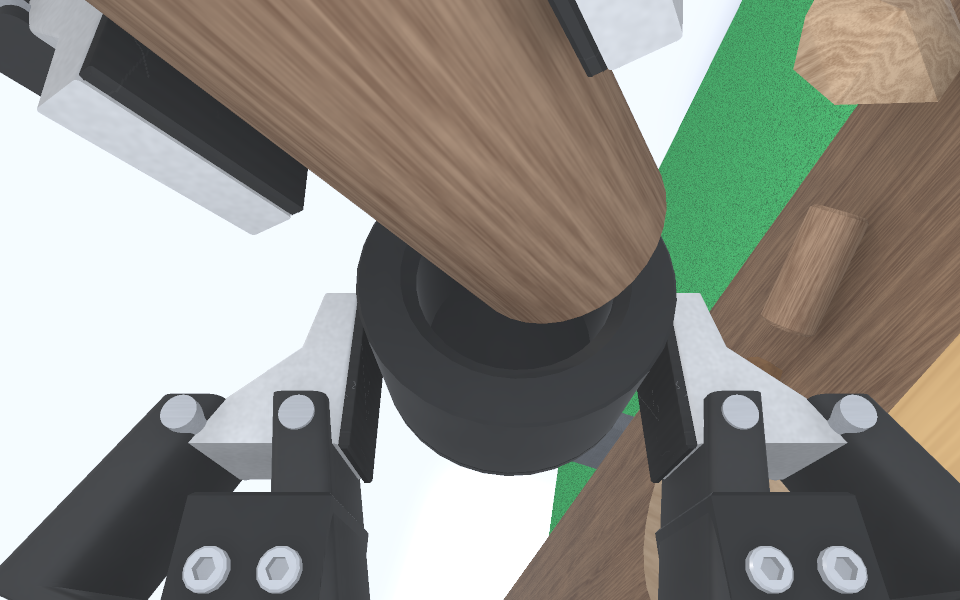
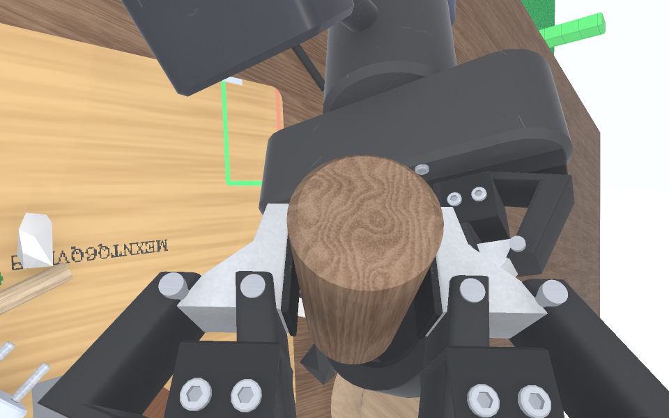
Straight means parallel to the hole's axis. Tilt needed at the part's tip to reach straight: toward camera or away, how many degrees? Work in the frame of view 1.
Toward, 9°
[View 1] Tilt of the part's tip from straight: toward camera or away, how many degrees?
Away, 9°
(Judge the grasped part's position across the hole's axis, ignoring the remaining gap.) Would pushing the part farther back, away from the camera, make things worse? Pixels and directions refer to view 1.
Yes
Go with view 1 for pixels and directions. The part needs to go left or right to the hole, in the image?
Left
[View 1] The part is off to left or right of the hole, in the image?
Right
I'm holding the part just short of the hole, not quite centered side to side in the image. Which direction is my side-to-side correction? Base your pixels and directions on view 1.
Leftward.
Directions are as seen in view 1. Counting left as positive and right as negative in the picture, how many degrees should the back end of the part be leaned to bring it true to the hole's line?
-29°
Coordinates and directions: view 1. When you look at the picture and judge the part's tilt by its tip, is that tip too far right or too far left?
The tip is too far right.
